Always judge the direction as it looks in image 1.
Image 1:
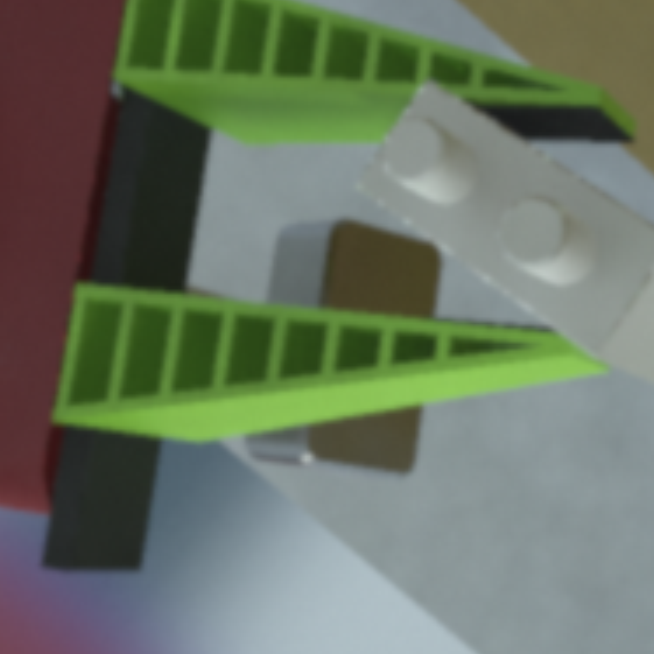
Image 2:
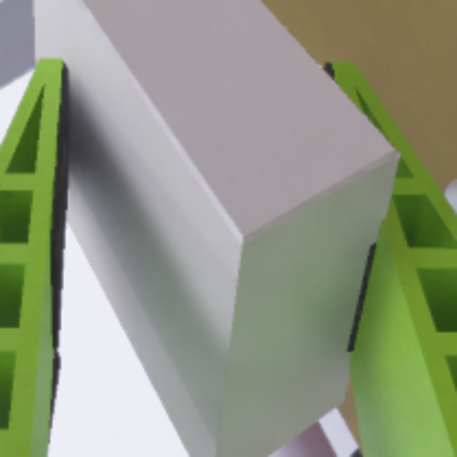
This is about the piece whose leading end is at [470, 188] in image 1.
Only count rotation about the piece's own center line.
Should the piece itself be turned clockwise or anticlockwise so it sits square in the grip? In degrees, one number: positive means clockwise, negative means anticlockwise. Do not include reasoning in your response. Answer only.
-29
